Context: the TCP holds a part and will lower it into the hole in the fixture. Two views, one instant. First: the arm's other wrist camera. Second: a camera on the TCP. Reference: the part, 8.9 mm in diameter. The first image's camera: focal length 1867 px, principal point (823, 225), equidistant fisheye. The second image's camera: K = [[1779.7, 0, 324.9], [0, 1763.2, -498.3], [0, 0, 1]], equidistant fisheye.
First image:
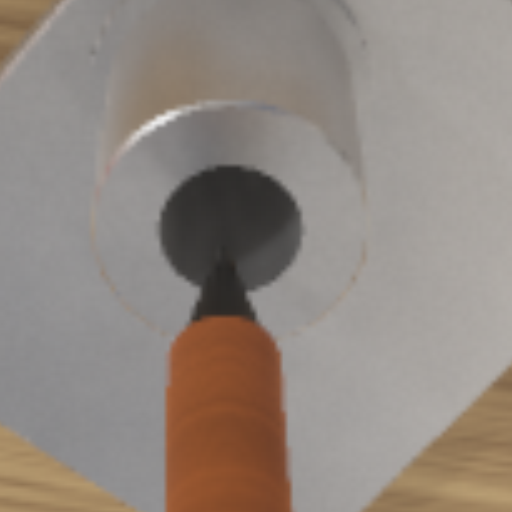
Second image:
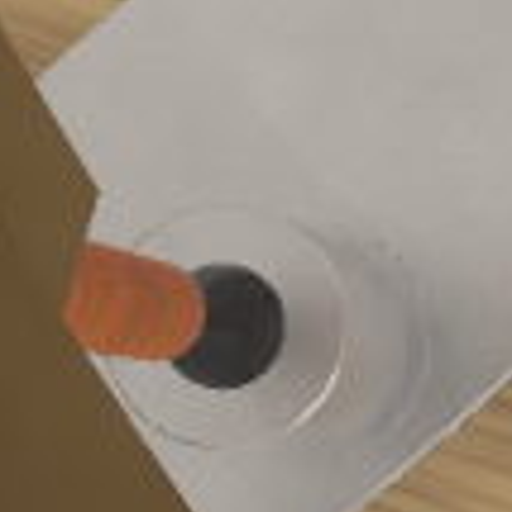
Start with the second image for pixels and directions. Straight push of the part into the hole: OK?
Yes. It's lined up and straight, so guide it straight in.
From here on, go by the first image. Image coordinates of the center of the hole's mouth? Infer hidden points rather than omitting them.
(230, 230)
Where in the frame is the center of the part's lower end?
(222, 250)
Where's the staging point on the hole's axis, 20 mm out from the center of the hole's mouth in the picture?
(232, 359)
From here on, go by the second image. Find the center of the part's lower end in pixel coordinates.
(218, 324)
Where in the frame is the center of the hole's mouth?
(221, 326)
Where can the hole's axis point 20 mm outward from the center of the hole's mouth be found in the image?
(148, 311)
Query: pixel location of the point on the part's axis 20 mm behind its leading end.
(143, 308)
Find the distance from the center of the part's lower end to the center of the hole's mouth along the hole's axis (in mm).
3.1
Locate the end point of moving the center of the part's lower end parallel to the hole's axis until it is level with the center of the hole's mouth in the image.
(228, 326)
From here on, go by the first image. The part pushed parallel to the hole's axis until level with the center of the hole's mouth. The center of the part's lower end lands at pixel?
(222, 232)
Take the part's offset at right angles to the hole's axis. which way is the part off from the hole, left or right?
left
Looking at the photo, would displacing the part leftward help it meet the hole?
No
